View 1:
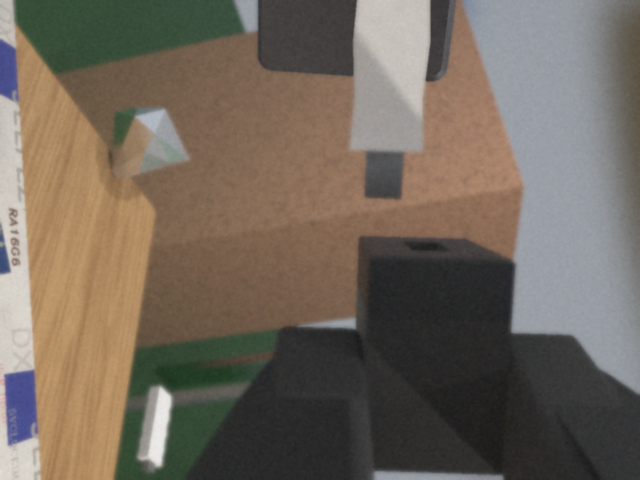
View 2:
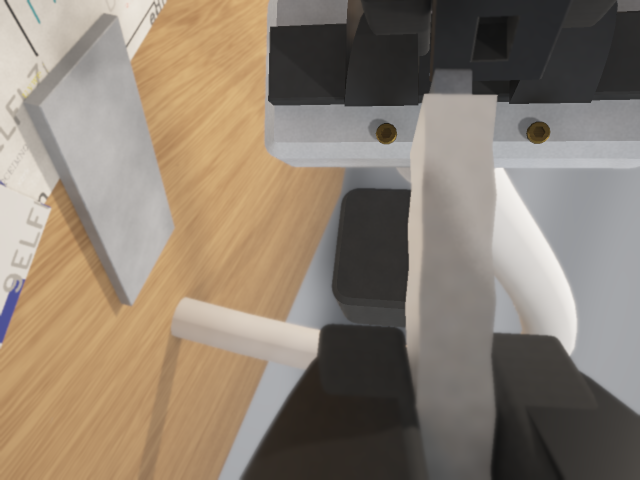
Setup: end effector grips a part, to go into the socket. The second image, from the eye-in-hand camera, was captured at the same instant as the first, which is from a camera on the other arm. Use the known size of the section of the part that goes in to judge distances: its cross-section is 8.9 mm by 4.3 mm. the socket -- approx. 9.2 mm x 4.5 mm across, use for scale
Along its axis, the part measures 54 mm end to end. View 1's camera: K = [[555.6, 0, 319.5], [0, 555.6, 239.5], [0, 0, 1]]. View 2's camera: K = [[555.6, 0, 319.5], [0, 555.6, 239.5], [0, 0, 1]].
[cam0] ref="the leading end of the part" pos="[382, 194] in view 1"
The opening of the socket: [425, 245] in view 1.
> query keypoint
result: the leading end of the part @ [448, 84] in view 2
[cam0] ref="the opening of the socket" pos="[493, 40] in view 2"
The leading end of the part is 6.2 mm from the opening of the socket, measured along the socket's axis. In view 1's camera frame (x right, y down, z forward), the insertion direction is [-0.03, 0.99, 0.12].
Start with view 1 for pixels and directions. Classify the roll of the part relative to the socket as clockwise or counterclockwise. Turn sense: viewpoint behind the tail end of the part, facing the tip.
clockwise
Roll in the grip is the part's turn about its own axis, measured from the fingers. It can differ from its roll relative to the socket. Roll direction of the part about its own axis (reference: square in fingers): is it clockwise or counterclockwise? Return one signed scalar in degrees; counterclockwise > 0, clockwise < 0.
+3
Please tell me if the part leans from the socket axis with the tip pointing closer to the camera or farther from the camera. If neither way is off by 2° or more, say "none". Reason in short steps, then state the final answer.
Tip at [382, 194]
20 mm back along its center line: [391, 21]
If it were straight, that would be at [389, 24]
The difference has a component of 4.3 px closer to the camera
At about 2.35 px/mm, that's 4.3 / 2.35 = 1.8 mm
Its tail end leans asin(1.8 / 20) = 5° that way, so its tip points farther from the camera
Answer: farther
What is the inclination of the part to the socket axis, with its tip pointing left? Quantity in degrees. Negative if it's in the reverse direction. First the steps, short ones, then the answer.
Tip at [382, 194]
20 mm back along its center line: [391, 21]
If it were straight, that would be at [389, 24]
The difference has a component of 2.4 px right
At about 8.64 px/mm, that's 2.4 / 8.64 = 0.3 mm
Its tail end leans asin(0.3 / 20) = 1° that way, so its tip points left
Answer: +1
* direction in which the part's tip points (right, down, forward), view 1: [-0.03, 0.98, 0.21]
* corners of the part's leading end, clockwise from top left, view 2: [435, 68], [470, 69], [459, 98], [427, 98]
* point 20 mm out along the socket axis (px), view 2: [494, 191]
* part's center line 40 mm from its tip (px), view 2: [441, 418]
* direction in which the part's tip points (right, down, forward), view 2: [0.05, -0.99, 0.16]
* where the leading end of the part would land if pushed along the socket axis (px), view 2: [448, 40]
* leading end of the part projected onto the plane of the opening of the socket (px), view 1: [380, 244]
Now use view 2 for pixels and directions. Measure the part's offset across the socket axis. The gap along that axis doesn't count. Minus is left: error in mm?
-5.5 mm
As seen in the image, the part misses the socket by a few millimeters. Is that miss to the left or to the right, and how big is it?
To the left, 5.5 mm
